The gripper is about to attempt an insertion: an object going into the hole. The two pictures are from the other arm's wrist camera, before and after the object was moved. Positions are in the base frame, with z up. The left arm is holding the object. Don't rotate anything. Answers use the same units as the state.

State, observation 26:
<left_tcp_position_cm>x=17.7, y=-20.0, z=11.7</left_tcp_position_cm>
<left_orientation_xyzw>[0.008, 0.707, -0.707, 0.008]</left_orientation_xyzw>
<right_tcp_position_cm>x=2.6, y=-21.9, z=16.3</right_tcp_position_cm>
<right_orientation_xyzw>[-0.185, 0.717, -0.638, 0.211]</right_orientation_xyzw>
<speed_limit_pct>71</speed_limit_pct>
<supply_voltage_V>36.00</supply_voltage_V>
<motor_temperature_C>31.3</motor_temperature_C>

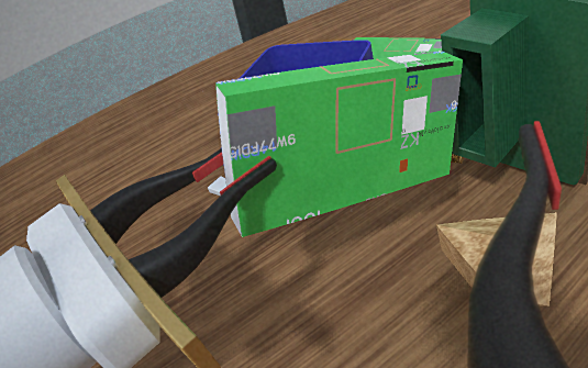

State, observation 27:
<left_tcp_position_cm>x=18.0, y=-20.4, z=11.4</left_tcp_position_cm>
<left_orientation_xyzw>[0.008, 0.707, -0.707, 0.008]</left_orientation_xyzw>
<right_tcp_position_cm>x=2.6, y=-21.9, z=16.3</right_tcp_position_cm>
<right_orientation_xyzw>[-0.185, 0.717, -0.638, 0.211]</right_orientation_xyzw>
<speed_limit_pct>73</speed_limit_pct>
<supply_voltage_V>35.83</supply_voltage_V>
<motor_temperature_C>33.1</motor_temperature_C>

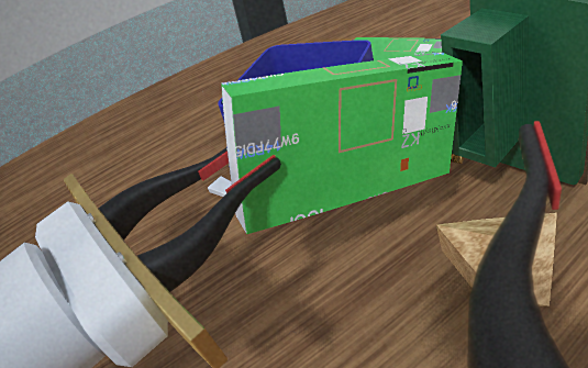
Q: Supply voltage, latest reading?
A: 35.83 V
